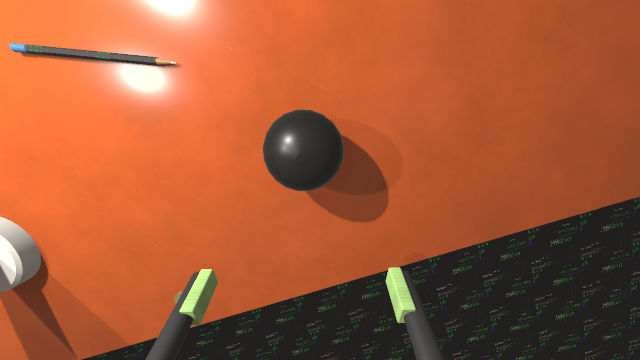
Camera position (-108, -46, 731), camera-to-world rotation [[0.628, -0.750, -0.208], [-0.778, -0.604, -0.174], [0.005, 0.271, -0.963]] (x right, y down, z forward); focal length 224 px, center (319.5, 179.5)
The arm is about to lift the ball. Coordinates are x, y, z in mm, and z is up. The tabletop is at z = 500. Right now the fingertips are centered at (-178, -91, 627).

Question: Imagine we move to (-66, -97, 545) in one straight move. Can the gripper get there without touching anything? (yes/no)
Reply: no

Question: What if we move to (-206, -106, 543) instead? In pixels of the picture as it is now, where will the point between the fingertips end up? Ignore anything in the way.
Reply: (303, 242)

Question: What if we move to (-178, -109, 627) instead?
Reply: (327, 292)

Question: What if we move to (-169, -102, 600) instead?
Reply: (326, 246)

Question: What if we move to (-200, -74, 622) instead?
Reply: (255, 278)
